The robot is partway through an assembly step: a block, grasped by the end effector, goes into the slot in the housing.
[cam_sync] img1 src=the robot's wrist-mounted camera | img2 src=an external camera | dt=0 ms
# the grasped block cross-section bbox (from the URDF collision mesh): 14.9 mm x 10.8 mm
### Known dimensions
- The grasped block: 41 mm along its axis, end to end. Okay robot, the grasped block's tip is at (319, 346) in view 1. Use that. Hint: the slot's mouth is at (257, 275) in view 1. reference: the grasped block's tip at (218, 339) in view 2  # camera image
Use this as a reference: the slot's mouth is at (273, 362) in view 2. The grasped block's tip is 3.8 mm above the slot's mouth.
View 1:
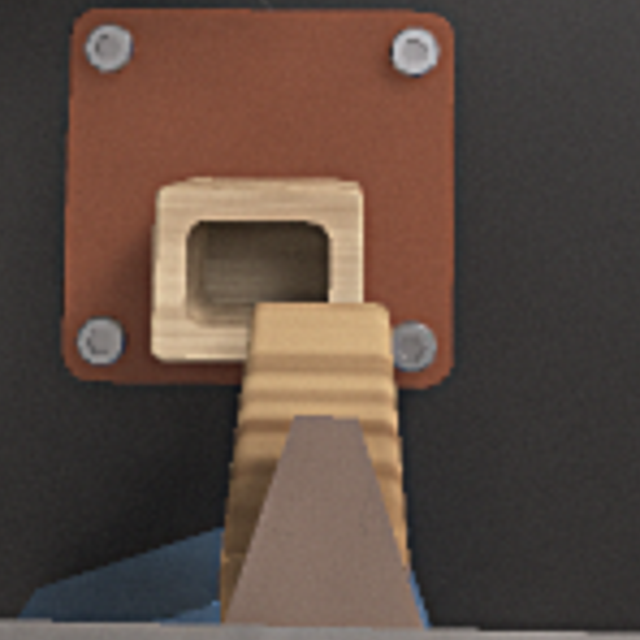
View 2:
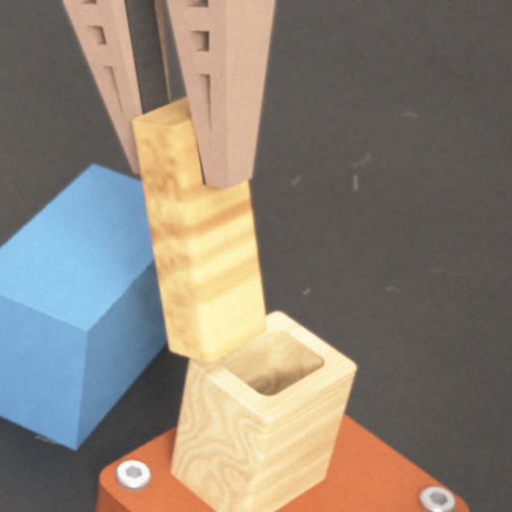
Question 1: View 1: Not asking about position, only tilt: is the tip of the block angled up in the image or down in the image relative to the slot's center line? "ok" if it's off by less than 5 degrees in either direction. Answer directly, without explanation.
Up
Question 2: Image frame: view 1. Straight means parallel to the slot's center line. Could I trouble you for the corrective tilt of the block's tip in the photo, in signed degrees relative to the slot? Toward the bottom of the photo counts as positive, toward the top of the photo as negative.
+21°
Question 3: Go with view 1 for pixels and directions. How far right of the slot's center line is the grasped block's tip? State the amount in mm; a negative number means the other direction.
7.0
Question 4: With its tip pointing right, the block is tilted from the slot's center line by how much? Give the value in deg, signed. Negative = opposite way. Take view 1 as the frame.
0
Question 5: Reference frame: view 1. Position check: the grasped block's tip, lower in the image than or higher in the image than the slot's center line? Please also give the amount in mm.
Lower, 7.3 mm
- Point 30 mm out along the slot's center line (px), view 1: (235, 310)
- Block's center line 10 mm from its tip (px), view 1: (318, 397)
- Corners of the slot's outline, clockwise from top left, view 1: (186, 219), (330, 222), (329, 331), (184, 328)
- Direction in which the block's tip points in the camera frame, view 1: [0.02, -0.29, 0.96]
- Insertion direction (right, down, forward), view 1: [0.03, 0.08, 1.00]
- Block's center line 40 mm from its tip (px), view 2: (185, 113)
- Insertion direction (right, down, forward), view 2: [-0.05, 0.75, 0.66]
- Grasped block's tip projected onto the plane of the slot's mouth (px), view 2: (215, 356)
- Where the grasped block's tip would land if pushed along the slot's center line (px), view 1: (320, 341)
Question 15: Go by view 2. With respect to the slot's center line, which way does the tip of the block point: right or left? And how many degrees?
Right, 17 degrees
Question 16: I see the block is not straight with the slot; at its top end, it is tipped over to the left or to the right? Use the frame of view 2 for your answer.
It is tipped to the left.
